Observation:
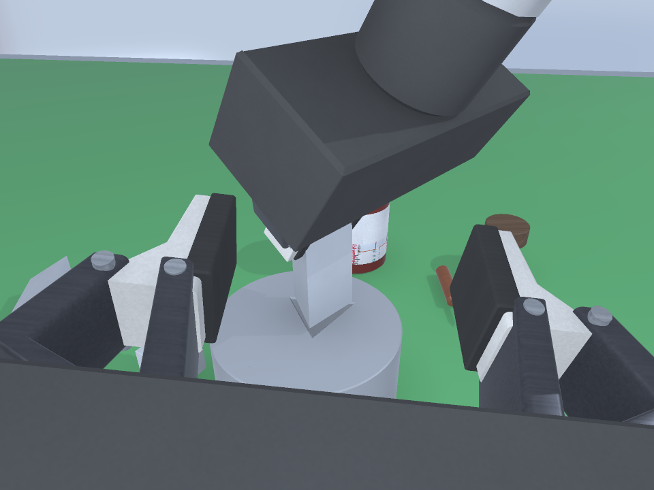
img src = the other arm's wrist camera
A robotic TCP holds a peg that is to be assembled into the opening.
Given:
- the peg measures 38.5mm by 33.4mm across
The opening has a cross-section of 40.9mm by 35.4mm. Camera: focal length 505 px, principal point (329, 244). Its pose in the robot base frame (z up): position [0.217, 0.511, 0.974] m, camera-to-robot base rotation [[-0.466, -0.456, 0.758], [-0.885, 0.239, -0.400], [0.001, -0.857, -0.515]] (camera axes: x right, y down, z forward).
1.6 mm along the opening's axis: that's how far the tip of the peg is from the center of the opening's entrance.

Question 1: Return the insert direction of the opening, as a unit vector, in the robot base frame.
[0.00, 0.00, -1.00]
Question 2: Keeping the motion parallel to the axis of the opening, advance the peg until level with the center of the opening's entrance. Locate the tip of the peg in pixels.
(318, 311)
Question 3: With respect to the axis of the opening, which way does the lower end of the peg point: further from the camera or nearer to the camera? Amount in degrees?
4.8° nearer
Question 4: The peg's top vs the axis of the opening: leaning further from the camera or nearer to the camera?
Further
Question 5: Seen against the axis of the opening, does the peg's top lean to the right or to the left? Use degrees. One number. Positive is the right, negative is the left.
-1.2
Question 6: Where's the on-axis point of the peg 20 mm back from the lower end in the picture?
(317, 282)
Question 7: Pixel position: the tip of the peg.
(318, 309)
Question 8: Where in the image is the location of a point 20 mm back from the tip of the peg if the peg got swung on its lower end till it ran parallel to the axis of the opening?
(318, 283)
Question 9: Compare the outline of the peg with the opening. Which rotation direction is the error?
Clockwise
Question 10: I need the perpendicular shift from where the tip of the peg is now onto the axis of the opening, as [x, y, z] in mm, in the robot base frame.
[0.0, 0.0, 0.0]
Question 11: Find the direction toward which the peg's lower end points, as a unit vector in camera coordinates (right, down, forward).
[0.02, 0.90, 0.44]
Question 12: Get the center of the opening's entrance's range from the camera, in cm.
32.2 cm
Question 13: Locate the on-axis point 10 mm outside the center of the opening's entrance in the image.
(318, 298)
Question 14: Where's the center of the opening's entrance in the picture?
(318, 311)
